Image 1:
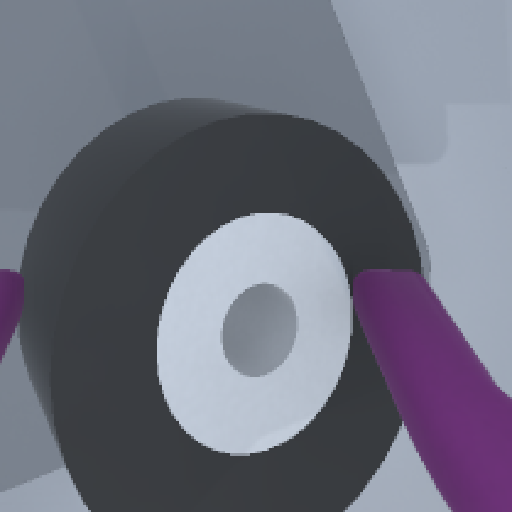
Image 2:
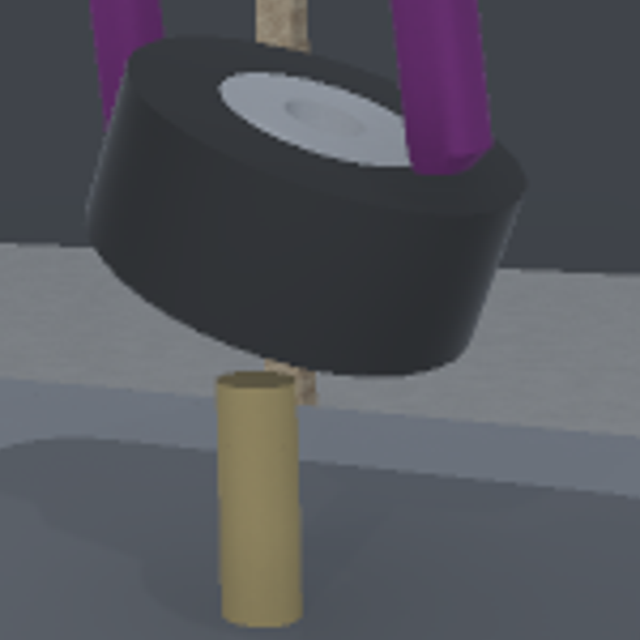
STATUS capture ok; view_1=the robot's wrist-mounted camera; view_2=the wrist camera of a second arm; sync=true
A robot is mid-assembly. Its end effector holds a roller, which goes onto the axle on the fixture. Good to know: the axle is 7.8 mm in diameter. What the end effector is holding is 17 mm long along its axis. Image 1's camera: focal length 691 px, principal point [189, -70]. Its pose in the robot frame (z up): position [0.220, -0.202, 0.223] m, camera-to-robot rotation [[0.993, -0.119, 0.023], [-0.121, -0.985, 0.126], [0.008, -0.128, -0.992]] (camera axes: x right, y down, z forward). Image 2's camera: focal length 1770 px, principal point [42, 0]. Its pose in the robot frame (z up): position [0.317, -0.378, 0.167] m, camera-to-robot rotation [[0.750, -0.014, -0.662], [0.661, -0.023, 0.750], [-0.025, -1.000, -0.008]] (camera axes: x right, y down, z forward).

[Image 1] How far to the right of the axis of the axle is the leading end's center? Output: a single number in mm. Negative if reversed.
-1.5
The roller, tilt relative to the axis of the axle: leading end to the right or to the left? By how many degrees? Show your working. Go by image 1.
Leading end at [188, 271]
10 mm back along its center line: [226, 302]
If it were straight, that would be at [189, 306]
The difference has a component of 38.1 px to the right
At about 9.72 px/mm, that's 38.1 / 9.72 = 3.9 mm
Its tail end leans asin(3.9 / 10) = 23° that way, so its leading end points to the left
=> 23° left
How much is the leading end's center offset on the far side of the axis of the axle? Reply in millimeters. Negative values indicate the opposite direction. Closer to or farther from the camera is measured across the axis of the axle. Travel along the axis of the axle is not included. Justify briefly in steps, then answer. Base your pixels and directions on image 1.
Image 1: leading end at [188, 271], axle at [201, 285]
Image 2: leading end at [275, 272], axle at [256, 379]
Let g be the gap along the axis, d the offset away from image 1's camera, and s the offset to the right in image 1
s ≈ -1.5 mm
In image 1 it looks -1.6 mm out along the axis: 0.34 g + 0.94 d + 0.02 s = -1.6
In image 2 it looks 10.4 mm out along the axis: 0.98 g - 0.17 d - 0.14 s = 10.4
Solving: g = 9.5 mm, d = -5.1 mm
=> -5.1
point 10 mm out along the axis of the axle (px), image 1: [203, 319]
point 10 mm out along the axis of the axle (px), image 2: [253, 276]
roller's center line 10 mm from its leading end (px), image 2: [303, 183]
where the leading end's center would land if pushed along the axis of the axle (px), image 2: [277, 368]
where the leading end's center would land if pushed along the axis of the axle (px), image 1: [187, 244]
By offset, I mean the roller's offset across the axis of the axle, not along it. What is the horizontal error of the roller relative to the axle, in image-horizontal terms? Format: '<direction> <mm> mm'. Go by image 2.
right 2.1 mm
